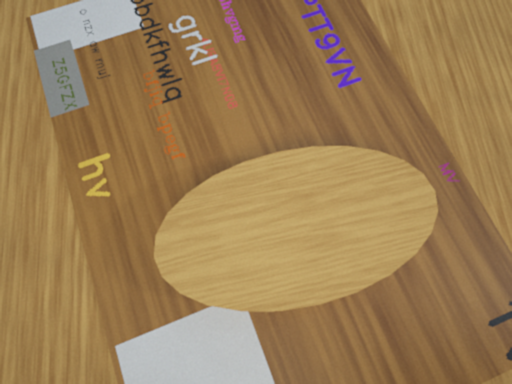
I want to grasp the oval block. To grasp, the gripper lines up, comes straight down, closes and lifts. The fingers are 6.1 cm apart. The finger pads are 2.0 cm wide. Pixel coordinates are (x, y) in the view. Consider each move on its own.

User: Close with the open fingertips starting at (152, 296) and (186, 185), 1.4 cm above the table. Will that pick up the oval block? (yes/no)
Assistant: no

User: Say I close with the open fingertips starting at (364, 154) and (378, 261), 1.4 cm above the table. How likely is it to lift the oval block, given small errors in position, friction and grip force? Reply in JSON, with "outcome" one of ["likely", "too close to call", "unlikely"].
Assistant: {"outcome": "unlikely"}
